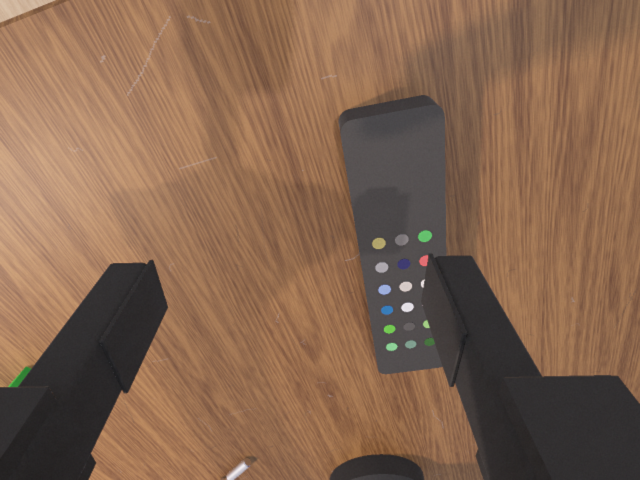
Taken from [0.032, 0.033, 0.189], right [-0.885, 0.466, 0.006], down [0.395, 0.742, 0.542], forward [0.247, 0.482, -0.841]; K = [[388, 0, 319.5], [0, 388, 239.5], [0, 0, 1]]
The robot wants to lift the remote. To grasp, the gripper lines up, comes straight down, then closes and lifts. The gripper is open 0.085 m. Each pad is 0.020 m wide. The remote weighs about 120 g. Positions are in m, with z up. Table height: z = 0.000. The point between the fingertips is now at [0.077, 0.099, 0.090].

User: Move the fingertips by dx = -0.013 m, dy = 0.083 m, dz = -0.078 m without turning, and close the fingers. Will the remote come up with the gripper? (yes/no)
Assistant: yes

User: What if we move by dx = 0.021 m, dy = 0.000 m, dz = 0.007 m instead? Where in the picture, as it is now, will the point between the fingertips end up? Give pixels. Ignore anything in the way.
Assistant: [235, 318]

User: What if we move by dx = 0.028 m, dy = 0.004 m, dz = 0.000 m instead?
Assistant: [228, 318]
